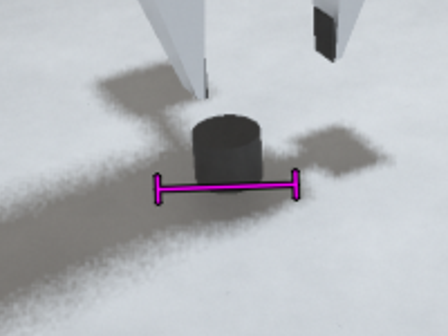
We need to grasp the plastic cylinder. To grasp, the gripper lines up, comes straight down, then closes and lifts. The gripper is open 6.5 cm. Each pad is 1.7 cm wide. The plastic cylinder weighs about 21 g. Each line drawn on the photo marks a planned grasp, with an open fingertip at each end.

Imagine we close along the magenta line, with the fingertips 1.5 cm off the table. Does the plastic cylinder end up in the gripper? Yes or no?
No
